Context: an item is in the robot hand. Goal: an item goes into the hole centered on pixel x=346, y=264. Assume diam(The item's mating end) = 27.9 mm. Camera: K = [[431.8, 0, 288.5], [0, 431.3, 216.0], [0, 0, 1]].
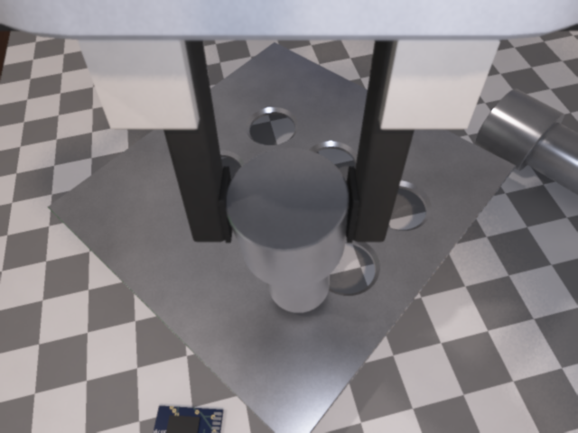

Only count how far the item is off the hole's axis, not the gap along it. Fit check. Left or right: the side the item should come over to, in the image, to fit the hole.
Right

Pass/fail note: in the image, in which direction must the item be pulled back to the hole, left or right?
Right

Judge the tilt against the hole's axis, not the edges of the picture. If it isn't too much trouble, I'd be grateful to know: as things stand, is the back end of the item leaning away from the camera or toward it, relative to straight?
Toward

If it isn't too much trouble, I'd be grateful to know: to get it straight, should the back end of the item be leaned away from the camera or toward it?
Away

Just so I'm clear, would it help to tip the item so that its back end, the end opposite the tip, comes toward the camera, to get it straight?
No

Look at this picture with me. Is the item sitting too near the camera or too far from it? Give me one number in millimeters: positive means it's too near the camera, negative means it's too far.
+14.1 mm

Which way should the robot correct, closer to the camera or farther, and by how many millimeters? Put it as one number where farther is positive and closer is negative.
+14.1 mm

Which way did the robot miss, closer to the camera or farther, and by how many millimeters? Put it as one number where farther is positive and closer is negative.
-14.1 mm
